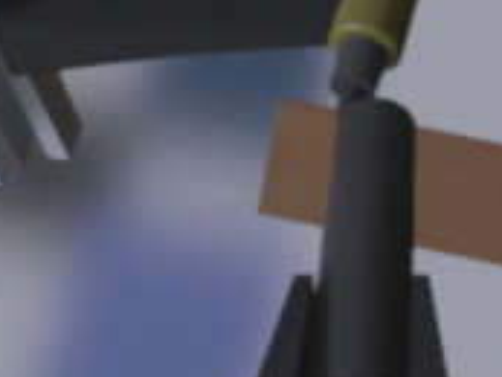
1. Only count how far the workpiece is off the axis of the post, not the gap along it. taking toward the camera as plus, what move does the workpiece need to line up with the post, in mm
-3.3 mm
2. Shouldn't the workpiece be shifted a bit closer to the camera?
No
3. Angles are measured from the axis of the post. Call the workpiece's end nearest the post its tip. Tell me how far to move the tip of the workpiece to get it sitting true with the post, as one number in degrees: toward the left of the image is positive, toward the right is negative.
-7°
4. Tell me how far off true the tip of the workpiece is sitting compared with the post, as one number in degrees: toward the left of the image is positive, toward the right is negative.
7°
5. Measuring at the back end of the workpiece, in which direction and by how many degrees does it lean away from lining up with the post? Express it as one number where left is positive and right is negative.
-7°
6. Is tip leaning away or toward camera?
away
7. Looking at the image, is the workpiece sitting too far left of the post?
No
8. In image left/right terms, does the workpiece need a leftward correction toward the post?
Yes
